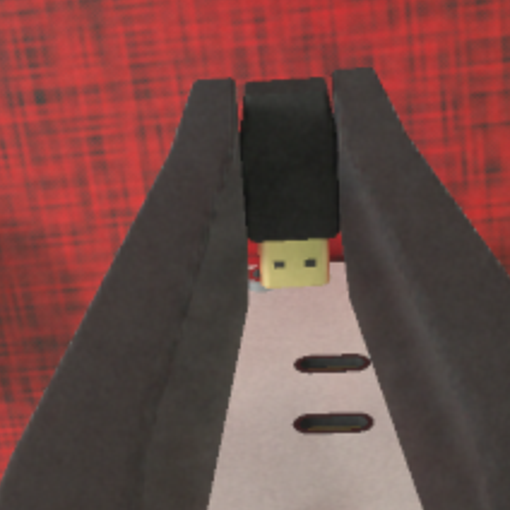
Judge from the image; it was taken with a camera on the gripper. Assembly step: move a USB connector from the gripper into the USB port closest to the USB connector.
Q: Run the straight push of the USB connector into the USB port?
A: Not yet. Turn the USB connector 2.3° clockwise, as seen from its back end. Shift the USB connector 3.6 mm right. Then push it straight in.
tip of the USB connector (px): (295, 283)
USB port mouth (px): (333, 423)
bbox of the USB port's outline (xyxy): [299, 416, 367, 430]
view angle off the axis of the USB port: 55.4°
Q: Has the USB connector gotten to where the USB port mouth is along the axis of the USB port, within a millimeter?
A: no
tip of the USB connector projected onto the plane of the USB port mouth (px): (304, 425)
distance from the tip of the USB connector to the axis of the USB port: 3.6 mm
